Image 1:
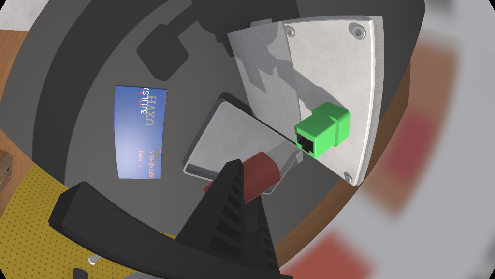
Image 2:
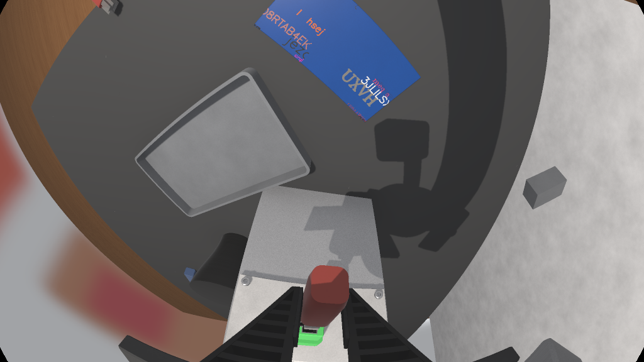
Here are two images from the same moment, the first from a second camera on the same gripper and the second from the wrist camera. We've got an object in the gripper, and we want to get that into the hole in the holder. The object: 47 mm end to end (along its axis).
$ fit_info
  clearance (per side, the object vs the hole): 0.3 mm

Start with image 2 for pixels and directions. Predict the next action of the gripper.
It's lined up and straight, so guide it straight in.
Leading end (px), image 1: [295, 149]
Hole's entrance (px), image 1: [304, 142]
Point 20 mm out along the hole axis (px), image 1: [274, 163]
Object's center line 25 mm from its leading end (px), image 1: [253, 177]
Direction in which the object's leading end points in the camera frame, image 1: [0.84, -0.48, 0.25]
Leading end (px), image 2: [311, 318]
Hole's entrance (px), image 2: [310, 321]
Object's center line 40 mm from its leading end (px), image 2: [326, 291]
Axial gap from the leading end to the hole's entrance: 6.7 mm
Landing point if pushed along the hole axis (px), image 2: [309, 321]
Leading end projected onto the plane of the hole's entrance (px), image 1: [304, 142]
